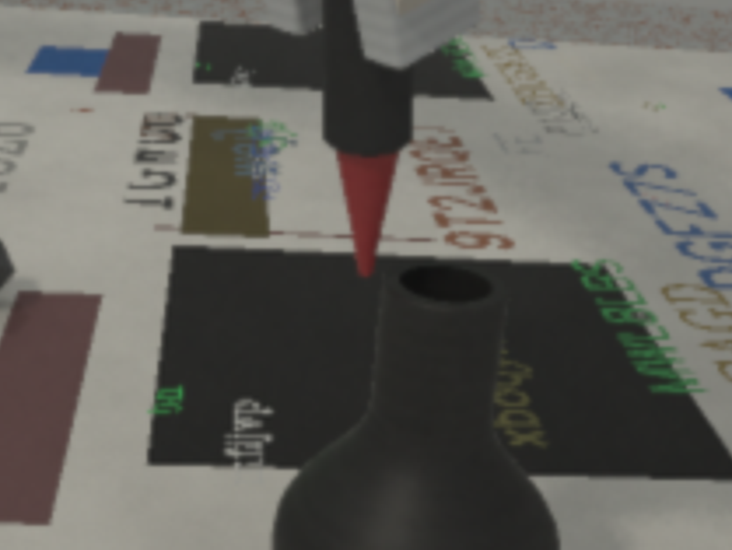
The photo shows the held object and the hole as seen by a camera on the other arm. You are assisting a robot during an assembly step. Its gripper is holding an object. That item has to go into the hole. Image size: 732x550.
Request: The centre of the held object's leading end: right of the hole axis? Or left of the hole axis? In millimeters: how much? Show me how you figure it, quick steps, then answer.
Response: Lower end at (365, 273), hole at (445, 283)
Gap along the axis ≈ 1.3 mm
Pushed straight in, it lands at (365, 280)
Its miss has a component of 80.7 px left
Scale that way ≈ 6.56 px/mm
Offset = 80.7 / 6.56 = 12.3 mm
Answer: Left, 12.3 mm
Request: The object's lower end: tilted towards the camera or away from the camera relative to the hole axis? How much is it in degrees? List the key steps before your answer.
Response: Lower end at (365, 273)
30 mm back along its center line: (368, 80)
If it were straight, that would be at (383, 78)
The difference has a component of 2.9 px towards the camera
At about 1.72 px/mm, that's 2.9 / 1.72 = 1.7 mm
Its tail end leans asin(1.7 / 30) = 3° that way, so its lower end points away from the camera
Answer: Away, 3°
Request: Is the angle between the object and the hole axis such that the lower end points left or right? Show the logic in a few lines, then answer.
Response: Lower end at (365, 273)
30 mm back along its center line: (368, 80)
If it were straight, that would be at (383, 78)
The difference has a component of 14.0 px left
At about 7.04 px/mm, that's 14.0 / 7.04 = 2.0 mm
Its tail end leans asin(2.0 / 30) = 4° that way, so its lower end points right
Answer: Right
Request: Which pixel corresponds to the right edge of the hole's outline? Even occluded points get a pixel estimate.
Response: (493, 288)
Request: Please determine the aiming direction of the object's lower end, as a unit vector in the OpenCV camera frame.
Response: [-0.01, 0.89, 0.45]
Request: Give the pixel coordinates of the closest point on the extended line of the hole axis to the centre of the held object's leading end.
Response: (446, 275)
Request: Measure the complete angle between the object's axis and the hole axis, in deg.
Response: 5°
